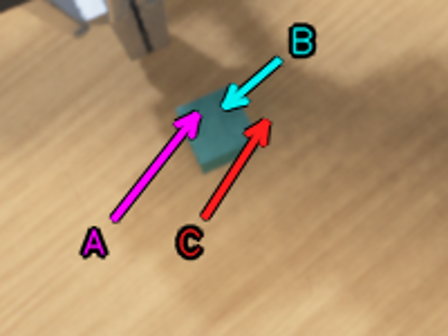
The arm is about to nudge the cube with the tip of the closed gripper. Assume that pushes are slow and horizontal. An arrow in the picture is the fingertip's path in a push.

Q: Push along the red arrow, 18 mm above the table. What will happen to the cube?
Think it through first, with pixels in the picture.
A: The push goes from (205, 216) to (265, 123).
In the picture, it goes mostly up.
The center of mass is at (217, 130).
The push's line passes right of the center of mass.
Pushing up, right of the center of mass, turns it counterclockwise.
Answer: It slides, and turns counterclockwise by about 20° (seen from above).
